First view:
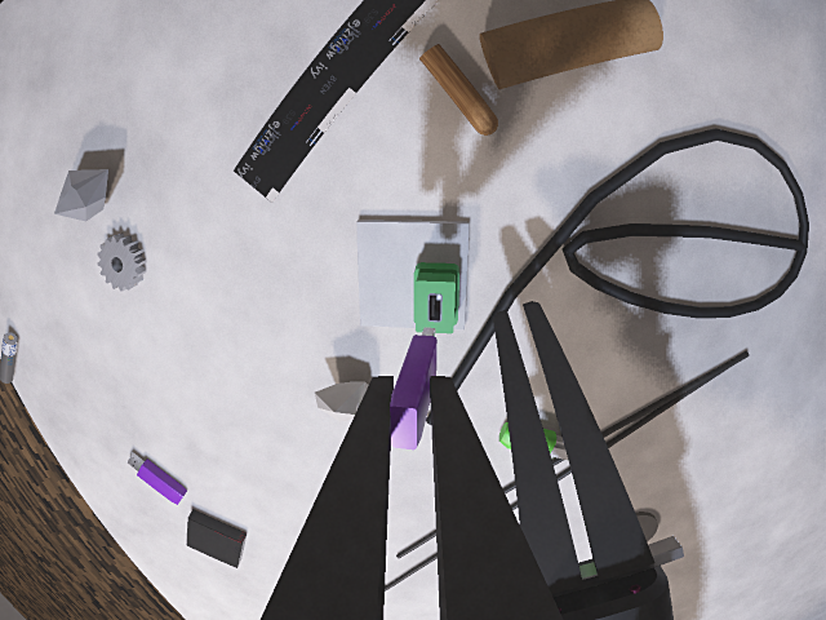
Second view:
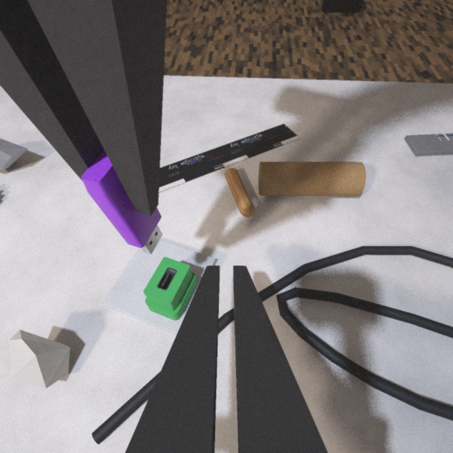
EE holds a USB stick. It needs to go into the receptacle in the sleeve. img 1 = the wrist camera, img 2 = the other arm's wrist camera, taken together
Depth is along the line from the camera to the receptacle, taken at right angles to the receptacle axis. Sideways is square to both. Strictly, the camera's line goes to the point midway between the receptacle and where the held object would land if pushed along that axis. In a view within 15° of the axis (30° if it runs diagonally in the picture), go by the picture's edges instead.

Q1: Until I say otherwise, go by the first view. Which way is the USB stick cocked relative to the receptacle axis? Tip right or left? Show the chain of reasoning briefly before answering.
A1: Tip at (429, 340)
50 mm back along its center line: (405, 421)
If it were straight, that would be at (420, 413)
The difference has a component of 13.6 px left
At about 3.34 px/mm, that's 13.6 / 3.34 = 4.1 mm
Its back end leans asin(4.1 / 50) = 5° that way, so its tip points right
Answer: Right

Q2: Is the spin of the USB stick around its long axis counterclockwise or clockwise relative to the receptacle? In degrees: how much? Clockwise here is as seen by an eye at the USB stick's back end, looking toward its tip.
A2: 0°

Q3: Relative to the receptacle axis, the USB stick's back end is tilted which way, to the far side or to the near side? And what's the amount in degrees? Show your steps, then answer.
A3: If it were straight, the USB stick would be seen about 26° from end-on
It's seen about 31° from end-on
Its back end leans 31 - 26 = 5° to the far side, so its tip points to the near side
Answer: Far side, 5°

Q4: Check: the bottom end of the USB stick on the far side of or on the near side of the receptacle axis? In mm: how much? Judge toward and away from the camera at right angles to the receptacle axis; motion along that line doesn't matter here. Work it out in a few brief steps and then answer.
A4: The first view: tip at (429, 340), receptacle at (434, 307)
The second view: tip at (153, 243), receptacle at (167, 278)
Let g be the gap along the axis, d the offset away from the first view's camera, and s the offset to the right in the first view
s ≈ -0.6 mm
In the first view it looks 13.0 mm out along the axis: 0.37 g + 0.93 d = 13.0
In the second view it looks 18.5 mm out along the axis: 0.48 g - 0.54 d - 0.69 s = 18.5
Solving: g = 36.9 mm, d = -0.7 mm
Answer: Near side, 0.7 mm

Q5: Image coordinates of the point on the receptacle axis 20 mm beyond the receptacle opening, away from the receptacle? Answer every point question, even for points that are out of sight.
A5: (432, 325)

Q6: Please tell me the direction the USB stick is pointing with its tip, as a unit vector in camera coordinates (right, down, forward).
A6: [0.18, -0.44, 0.88]

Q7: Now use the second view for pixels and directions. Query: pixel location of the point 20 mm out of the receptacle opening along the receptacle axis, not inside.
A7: (160, 261)

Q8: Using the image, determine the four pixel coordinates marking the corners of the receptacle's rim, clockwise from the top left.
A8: (168, 268), (176, 271), (165, 289), (157, 286)

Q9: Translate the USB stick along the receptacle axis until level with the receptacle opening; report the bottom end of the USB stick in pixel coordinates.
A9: (166, 277)

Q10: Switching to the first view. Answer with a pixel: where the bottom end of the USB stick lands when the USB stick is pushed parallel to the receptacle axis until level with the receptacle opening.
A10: (433, 306)
